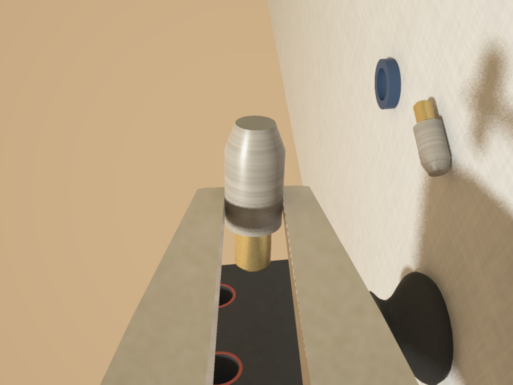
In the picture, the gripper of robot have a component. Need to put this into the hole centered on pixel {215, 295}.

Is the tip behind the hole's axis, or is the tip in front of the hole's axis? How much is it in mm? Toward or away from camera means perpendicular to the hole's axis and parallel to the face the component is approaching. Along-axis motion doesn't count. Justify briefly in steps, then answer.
Tip at [252, 264], hole at [215, 295]
Gap along the axis ≈ 16.0 mm
Pushed straight in, it lands at [255, 310]
Its miss has a component of 17.9 px toward the viewer
Scale that way ≈ 2.08 px/mm
Offset = 17.9 / 2.08 = 8.6 mm
Answer: In front, 8.6 mm
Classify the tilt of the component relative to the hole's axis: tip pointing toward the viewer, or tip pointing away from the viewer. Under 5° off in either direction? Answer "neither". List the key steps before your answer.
If it were straight, the component would be seen about 56° from end-on
It's seen about 54° from end-on
Its rear end leans 56 - 54 = 2° toward the viewer, so its tip points away from the viewer
Answer: neither
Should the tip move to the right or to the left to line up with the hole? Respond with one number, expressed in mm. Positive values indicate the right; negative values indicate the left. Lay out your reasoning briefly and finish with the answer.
Tip at [252, 264], hole at [215, 295]
Gap along the axis ≈ 16.0 mm
Pushed straight in, it lands at [255, 310]
Its miss has a component of 38.4 px to the right
Scale that way ≈ 3.36 px/mm
Offset = 38.4 / 3.36 = 11.4 mm
Answer: -11.4
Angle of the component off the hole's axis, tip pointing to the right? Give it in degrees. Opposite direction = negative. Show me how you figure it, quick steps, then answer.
Tip at [252, 264]
30 mm back along its center line: [254, 167]
If it were straight, that would be at [246, 165]
The difference has a component of 7.4 px to the right
At about 3.95 px/mm, that's 7.4 / 3.95 = 1.9 mm
Its rear end leans asin(1.9 / 30) = 4° that way, so its tip points to the left
Answer: -4
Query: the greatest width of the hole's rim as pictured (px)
35 px
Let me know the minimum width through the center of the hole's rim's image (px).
21 px
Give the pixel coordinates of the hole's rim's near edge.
[215, 306]
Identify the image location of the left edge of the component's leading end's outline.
[239, 264]
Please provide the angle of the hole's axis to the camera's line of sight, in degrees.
54°
